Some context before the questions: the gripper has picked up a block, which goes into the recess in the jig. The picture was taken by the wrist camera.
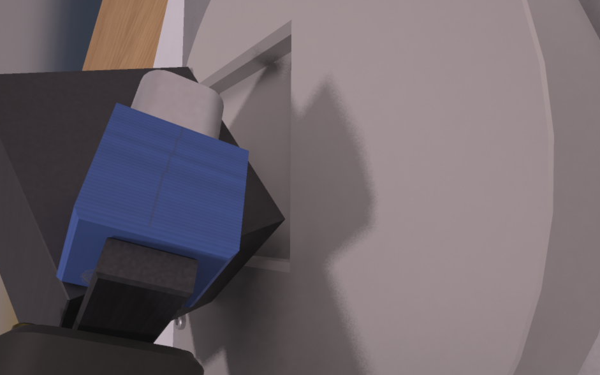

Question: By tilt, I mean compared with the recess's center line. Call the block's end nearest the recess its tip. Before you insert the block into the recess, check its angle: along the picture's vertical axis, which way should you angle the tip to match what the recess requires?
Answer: Down
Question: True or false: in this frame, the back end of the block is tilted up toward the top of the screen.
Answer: False
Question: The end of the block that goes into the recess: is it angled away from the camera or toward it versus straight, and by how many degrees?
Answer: Away from the camera, 10.3°
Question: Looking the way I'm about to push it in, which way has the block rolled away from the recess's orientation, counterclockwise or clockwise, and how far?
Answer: Counterclockwise, 30.1°.
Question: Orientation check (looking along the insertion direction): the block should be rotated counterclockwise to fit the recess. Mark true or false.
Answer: False
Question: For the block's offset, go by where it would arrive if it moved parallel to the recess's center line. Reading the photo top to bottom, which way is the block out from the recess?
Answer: Toward the bottom
